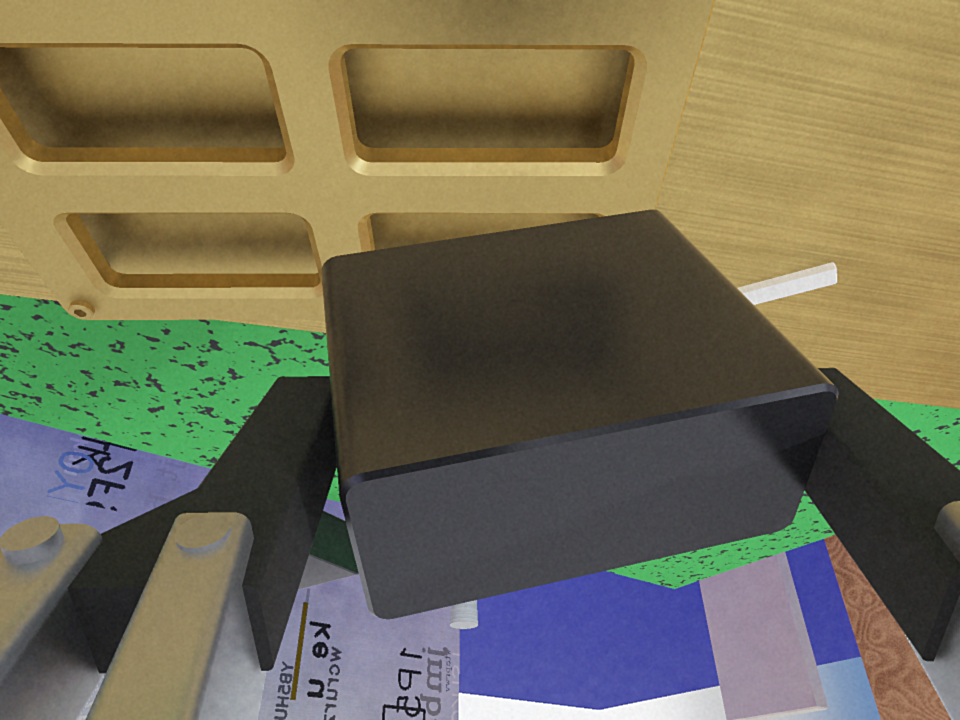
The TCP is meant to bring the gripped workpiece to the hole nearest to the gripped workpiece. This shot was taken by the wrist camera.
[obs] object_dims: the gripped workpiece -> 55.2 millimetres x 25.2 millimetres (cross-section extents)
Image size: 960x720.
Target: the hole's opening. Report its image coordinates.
(487, 116)
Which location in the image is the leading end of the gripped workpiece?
(500, 298)
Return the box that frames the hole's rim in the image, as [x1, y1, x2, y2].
[336, 54, 639, 168]
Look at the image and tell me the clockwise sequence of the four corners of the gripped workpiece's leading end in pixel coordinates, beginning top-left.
(322, 259), (661, 209), (646, 331), (348, 383)
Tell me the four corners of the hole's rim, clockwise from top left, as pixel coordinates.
(336, 54), (639, 55), (615, 168), (355, 168)
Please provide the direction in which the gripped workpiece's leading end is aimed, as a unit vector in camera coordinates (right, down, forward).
[-0.22, -0.59, 0.78]
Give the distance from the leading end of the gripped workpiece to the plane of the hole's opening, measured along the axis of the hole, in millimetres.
45 mm
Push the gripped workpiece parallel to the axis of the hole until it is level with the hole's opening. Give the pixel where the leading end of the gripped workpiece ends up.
(494, 129)
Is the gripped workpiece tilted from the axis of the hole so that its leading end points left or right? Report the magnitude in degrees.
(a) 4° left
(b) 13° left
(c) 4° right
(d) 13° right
b
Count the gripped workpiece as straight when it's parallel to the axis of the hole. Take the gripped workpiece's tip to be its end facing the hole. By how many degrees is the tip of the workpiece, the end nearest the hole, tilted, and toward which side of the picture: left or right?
13° to the left
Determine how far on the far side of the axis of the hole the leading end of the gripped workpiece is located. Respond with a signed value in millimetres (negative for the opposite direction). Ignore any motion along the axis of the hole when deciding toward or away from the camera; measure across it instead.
3
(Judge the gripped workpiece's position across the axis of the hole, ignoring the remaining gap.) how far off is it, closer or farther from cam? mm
farther, 3 mm
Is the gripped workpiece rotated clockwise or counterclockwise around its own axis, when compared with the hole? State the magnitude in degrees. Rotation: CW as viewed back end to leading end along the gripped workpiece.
Counterclockwise, 1°
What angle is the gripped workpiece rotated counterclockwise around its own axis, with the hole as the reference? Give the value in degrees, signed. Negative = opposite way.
1
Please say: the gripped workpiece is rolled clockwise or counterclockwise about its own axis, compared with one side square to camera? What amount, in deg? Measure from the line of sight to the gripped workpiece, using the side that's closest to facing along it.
Clockwise, 19°
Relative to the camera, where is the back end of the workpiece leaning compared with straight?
Toward the camera
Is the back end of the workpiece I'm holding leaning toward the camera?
Yes.
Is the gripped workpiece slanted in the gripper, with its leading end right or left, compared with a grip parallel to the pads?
Left
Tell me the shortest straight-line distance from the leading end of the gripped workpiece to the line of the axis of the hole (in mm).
4 mm
